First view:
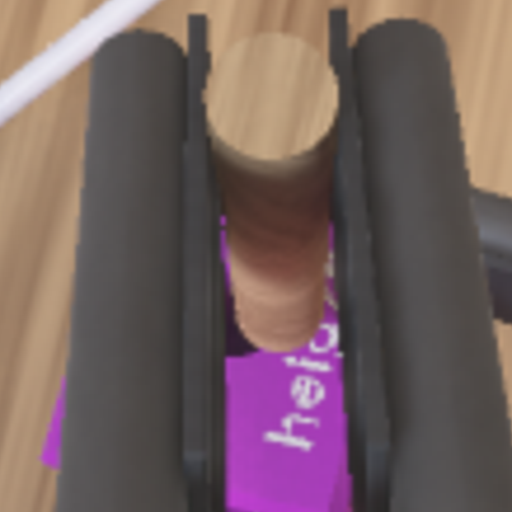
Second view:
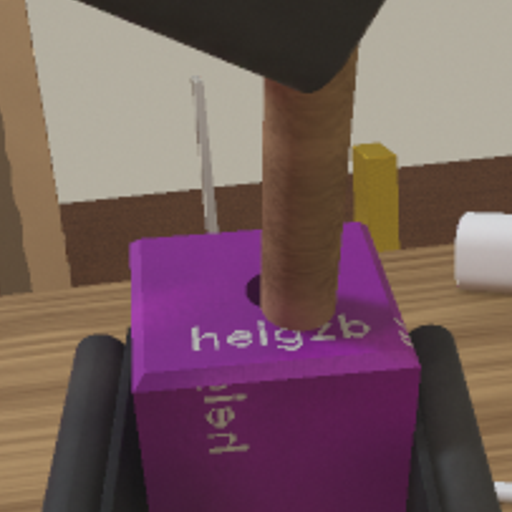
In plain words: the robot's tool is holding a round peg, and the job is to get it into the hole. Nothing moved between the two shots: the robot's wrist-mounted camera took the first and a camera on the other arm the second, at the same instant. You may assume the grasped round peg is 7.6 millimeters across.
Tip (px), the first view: (280, 308)
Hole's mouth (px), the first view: (235, 312)
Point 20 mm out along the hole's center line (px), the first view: (186, 253)
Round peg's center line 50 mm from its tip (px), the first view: (273, 135)
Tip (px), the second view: (298, 304)
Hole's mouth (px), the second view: (282, 289)
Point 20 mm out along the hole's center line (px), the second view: (280, 109)
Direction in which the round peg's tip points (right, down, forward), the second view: [-0.01, 0.67, 0.74]
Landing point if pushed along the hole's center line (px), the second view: (298, 310)
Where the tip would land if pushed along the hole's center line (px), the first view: (281, 310)
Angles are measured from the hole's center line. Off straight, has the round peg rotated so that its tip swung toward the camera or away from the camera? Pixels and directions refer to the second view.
Away from the camera
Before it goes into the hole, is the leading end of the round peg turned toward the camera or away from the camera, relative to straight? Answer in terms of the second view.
away
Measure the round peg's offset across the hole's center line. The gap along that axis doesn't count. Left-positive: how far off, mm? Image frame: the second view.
-1.6 mm
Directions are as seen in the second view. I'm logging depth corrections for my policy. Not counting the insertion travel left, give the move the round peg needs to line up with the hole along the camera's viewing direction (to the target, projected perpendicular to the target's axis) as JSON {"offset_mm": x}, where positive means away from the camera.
{"offset_mm": 3.8}
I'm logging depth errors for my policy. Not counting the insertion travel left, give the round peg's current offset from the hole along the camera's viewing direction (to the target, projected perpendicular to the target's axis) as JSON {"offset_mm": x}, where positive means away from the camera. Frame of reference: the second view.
{"offset_mm": -3.8}
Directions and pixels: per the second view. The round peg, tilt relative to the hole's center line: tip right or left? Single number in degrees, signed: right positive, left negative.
-2
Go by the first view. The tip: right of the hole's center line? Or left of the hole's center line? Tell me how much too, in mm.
Right, 4.1 mm
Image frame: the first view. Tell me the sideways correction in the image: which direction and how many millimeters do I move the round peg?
Left, 4.1 mm
